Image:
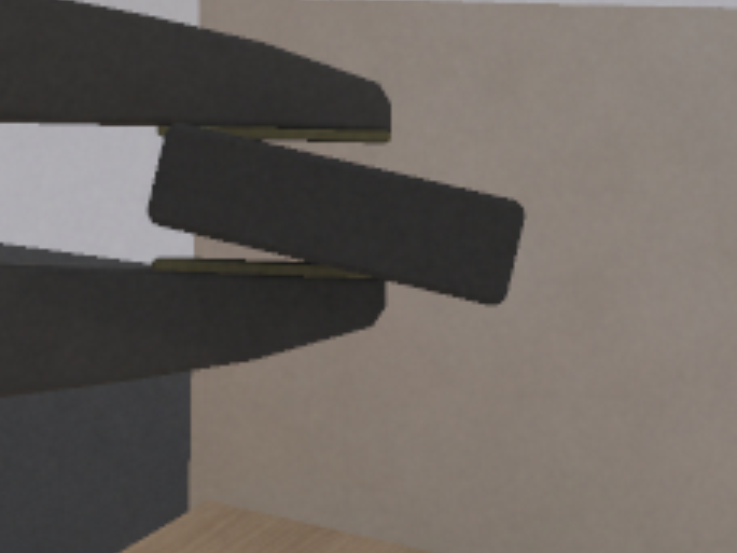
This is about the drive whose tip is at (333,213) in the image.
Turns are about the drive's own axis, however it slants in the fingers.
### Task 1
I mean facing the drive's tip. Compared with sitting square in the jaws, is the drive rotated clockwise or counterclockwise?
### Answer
clockwise
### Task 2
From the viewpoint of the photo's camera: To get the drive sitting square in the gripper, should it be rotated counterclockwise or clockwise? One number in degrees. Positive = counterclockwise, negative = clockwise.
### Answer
11.5
